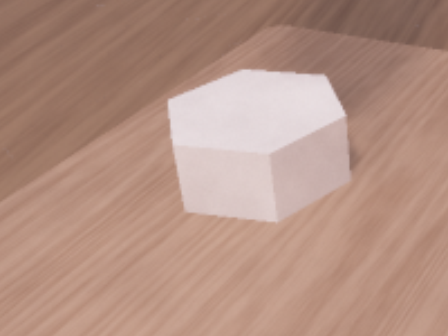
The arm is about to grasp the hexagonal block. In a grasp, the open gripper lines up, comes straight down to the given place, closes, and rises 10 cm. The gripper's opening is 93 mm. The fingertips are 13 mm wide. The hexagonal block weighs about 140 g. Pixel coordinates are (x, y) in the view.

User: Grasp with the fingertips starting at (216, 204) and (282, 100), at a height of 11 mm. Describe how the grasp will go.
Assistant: It's held firmly, and lifts cleanly.
